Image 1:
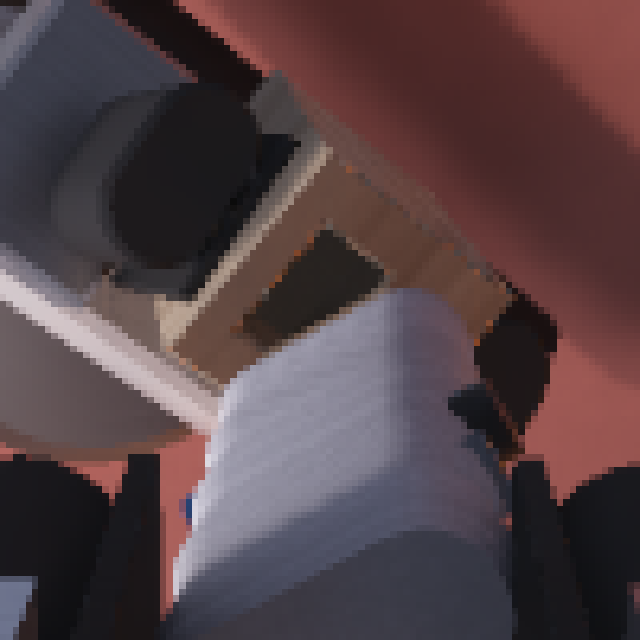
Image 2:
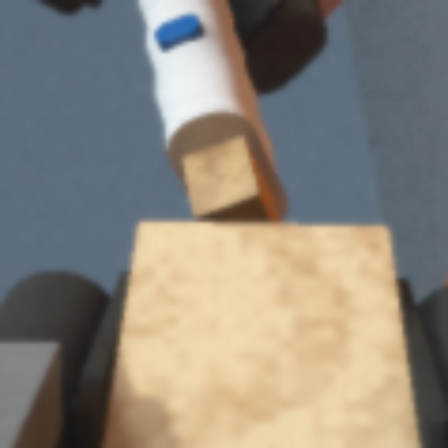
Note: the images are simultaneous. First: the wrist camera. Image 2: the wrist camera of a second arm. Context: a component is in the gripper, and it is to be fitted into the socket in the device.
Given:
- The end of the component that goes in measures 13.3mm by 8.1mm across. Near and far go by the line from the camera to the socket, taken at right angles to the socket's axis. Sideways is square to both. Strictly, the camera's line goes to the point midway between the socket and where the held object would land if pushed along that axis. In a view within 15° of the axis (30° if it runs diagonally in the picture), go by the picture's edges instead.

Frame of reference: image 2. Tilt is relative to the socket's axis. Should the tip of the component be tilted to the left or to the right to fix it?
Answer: The tip should be tilted to the left.
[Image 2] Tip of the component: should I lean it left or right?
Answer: Left.
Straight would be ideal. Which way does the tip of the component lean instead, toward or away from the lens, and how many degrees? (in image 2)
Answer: Away from the lens, 3°
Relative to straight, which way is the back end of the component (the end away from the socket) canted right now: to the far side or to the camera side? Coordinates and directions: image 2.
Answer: Camera side
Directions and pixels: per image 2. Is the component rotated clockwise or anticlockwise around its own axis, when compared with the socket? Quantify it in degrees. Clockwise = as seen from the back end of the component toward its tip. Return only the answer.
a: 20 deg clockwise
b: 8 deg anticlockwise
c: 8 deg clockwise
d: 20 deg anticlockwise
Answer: a
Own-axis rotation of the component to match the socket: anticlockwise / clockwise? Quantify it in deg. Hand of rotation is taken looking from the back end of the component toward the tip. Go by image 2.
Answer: 20 deg anticlockwise
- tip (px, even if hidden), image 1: (347, 352)
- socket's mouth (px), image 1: (314, 302)
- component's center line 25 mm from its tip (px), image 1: (343, 443)
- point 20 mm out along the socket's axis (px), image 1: (348, 378)
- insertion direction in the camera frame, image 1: [-0.23, -0.32, 0.92]
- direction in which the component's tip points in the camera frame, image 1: [-0.04, -0.24, 0.97]
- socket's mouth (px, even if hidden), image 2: (226, 306)
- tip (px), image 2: (244, 238)
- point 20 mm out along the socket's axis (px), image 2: (232, 190)
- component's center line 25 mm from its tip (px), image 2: (213, 110)
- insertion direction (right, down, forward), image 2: [0.03, 0.63, -0.78]
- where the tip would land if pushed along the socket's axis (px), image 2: (242, 307)
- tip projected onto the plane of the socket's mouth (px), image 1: (328, 311)
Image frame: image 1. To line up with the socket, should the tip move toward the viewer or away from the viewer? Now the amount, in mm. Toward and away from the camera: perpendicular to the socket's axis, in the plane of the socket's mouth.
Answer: 2 mm toward
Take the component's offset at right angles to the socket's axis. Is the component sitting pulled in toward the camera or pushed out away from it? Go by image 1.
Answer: Pushed out away from the camera, 2 mm.
